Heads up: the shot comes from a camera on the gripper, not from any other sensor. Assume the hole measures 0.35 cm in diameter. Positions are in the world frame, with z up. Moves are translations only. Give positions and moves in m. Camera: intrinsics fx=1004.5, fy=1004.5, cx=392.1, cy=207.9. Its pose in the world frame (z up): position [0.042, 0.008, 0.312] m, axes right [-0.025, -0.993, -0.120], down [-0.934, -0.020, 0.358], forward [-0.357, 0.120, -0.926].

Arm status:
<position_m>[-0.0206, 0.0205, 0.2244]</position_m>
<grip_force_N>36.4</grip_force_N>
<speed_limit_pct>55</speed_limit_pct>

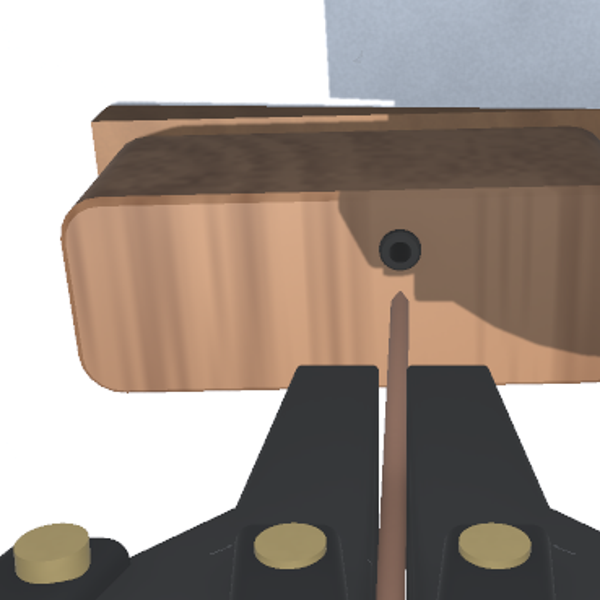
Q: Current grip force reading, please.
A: 36.4 N
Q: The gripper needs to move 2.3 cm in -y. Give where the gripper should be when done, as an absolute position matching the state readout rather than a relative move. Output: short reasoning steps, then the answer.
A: Now at [-0.0206, 0.0205, 0.2244]
Move by [0.0000, -0.0230, 0.0000]
x: -0.0206 + 0.0000 = -0.0206
y: 0.0205 - 0.0230 = -0.0025
z: 0.2244 + 0.0000 = 0.2244
So: [-0.0206, -0.0025, 0.2244]
